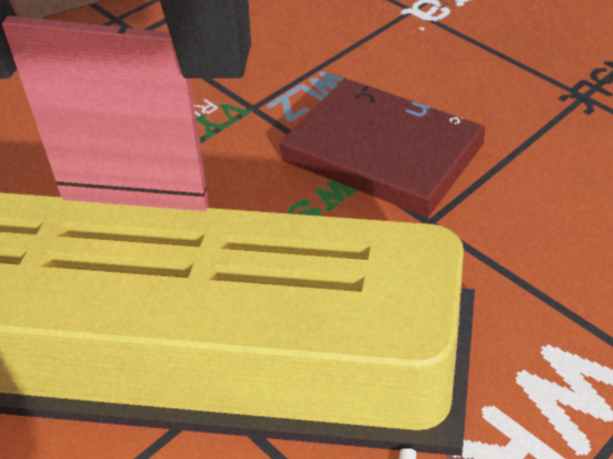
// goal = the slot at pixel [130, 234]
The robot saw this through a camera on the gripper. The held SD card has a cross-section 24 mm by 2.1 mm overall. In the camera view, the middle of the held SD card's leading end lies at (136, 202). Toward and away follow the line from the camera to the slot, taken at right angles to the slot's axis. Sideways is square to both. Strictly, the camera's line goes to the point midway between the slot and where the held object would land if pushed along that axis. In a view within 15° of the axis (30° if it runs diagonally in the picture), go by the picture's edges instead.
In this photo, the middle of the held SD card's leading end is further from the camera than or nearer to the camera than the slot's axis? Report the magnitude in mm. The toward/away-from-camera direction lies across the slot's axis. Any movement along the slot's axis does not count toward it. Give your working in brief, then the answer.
Leading end at (136, 202), slot at (130, 234)
Gap along the axis ≈ 2.5 mm
Pushed straight in, it lands at (141, 213)
Its miss has a component of 16.7 px further from the camera
Scale that way ≈ 4.01 px/mm
Offset = 16.7 / 4.01 = 4.2 mm
=> 4.2 mm further
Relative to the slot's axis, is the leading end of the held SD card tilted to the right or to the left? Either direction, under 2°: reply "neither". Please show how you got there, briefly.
Leading end at (136, 202)
30 mm back along its center line: (97, 41)
If it were straight, that would be at (68, 48)
The difference has a component of 29.3 px to the right
At about 7.43 px/mm, that's 29.3 / 7.43 = 3.9 mm
Its rear end leans asin(3.9 / 30) = 7° that way, so its leading end points to the left
=> Left
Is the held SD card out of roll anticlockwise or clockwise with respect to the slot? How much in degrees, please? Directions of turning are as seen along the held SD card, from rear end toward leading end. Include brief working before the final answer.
Across its leading end, its midline runs from (64, 197) to (207, 208)
Matched to the slot, that would run from (67, 192) to (205, 213)
So it's rolled about 6° anticlockwise
=> 6° anticlockwise
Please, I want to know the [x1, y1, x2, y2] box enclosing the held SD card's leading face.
[62, 193, 208, 212]
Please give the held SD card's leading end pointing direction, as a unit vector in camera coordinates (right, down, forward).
[-0.11, 0.65, 0.76]
